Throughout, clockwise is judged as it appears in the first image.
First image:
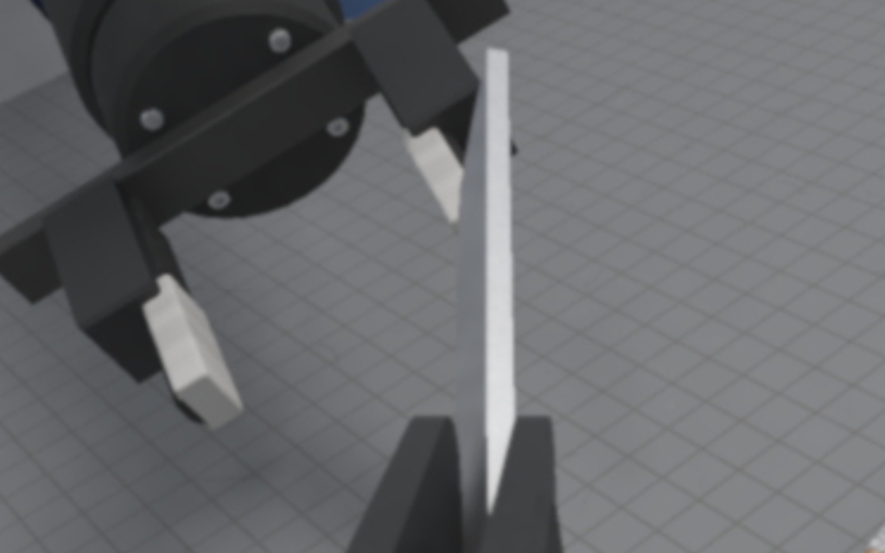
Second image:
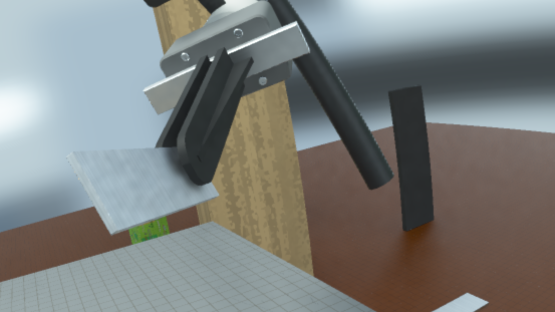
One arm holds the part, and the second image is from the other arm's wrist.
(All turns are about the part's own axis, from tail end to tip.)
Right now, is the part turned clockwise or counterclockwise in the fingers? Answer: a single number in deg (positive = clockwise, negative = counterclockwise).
14
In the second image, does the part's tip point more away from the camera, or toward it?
toward
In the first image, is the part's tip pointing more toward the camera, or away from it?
away
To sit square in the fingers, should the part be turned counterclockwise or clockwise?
counterclockwise
